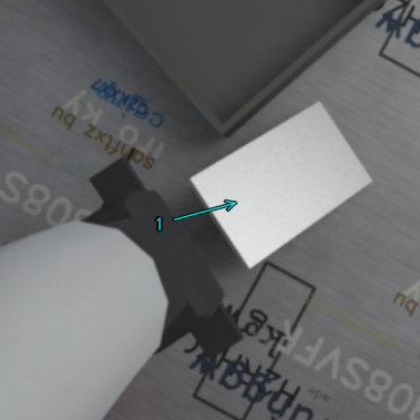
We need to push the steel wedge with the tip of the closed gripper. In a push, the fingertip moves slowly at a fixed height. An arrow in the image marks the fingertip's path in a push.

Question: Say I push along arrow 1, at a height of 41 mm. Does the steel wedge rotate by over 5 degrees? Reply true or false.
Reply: false
